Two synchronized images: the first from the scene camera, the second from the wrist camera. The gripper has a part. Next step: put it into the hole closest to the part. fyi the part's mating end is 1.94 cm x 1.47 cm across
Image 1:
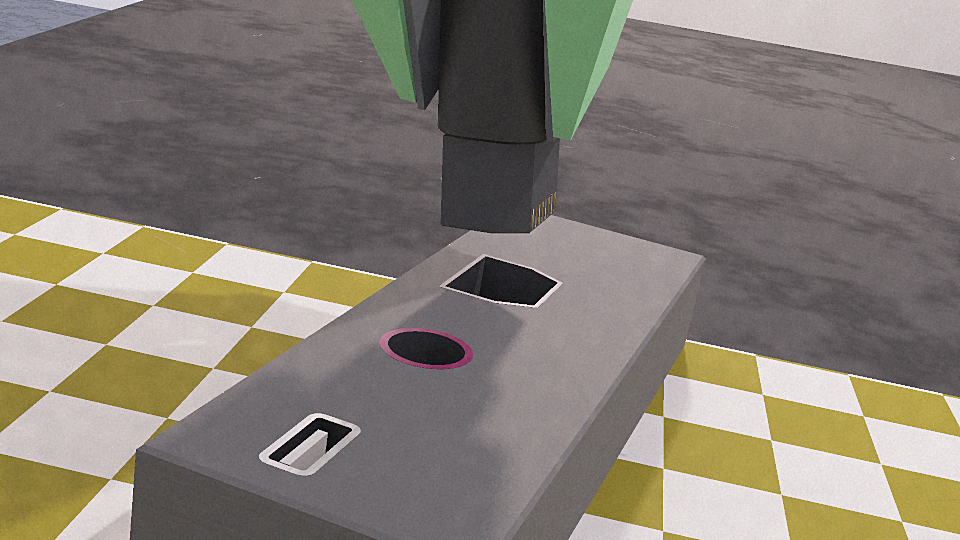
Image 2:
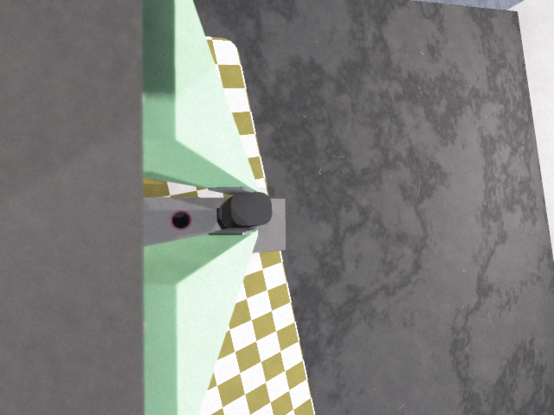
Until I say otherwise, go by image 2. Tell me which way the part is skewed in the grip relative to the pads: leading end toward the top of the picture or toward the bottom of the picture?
down
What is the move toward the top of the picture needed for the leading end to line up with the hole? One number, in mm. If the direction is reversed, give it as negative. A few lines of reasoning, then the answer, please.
Leading end at (234, 215), hole at (231, 218)
Gap along the axis ≈ 11.9 mm
Pushed straight in, it lands at (229, 215)
Its miss has a component of 2.9 px toward the top of the picture
Scale that way ≈ 1.33 px/mm
Offset = 2.9 / 1.33 = 2.2 mm
So: -2.2
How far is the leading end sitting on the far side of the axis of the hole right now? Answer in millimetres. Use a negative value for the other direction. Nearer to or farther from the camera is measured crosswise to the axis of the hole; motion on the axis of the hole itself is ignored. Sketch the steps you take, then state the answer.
Image 2: leading end at (234, 215), hole at (231, 218)
Image 1: leading end at (502, 216), hole at (505, 282)
Let g be the gap along the axis, d the offset away from image 2's camera, and s the offset downward in image 2
s ≈ -2.2 mm
In image 2 it looks 1.7 mm out along the axis: 0.28 g + 0.96 d + 0.02 s = 1.7
In image 1 it looks 10.9 mm out along the axis: 0.94 g + 0.32 d - 0.13 s = 10.9
Solving: g = 11.8 mm, d = -1.6 mm
So: -1.6
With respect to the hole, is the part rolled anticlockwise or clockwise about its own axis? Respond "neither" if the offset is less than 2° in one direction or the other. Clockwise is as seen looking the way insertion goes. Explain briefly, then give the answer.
Across its leading end, its midline runs from (233, 205) to (234, 226)
Matched to the hole, that would run from (233, 205) to (234, 226)
So it's rolled about 0°
So: neither
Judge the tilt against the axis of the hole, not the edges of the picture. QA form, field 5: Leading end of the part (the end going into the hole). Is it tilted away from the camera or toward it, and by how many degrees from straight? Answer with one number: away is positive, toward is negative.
3°
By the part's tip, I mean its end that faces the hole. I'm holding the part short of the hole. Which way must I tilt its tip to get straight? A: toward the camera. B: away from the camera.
A
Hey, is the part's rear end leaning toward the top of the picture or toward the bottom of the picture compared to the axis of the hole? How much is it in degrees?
up, 7°
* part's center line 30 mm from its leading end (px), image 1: (510, 41)
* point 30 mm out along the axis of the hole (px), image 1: (536, 116)
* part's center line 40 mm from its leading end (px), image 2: (251, 208)
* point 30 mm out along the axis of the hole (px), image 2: (244, 219)
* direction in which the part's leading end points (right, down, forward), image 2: [-0.43, 0.13, 0.89]
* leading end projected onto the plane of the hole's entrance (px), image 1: (490, 280)
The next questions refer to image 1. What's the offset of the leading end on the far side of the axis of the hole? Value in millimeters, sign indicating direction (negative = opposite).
-0.7
